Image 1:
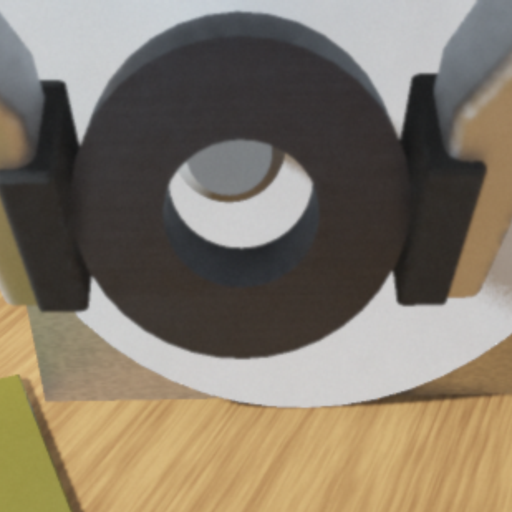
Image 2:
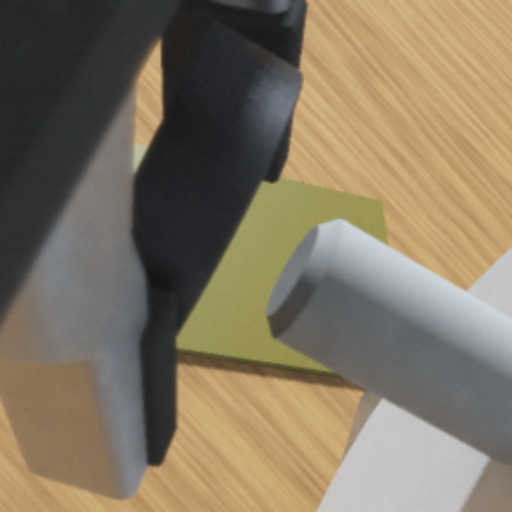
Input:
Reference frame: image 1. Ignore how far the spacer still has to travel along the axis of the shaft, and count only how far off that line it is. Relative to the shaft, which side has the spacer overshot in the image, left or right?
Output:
Right

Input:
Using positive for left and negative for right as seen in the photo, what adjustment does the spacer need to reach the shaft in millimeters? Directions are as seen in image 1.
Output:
+2 mm
